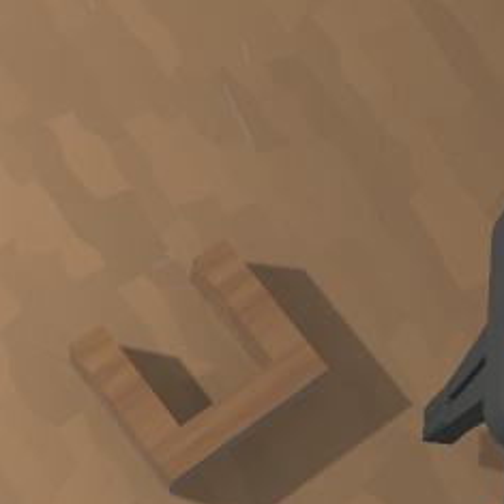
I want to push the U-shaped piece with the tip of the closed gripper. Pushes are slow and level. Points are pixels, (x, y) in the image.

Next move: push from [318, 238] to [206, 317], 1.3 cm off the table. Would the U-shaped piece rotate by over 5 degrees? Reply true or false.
true
